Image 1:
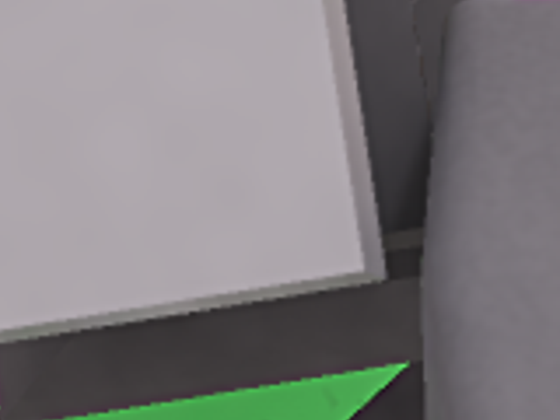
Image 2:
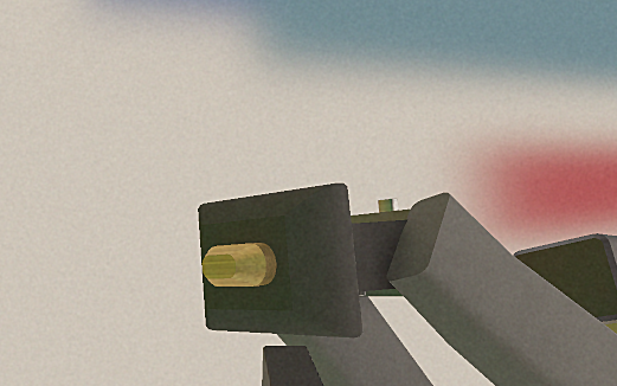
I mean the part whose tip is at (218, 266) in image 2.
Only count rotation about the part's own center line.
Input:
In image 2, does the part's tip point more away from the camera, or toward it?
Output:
toward
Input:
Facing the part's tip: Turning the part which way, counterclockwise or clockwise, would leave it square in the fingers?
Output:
counterclockwise
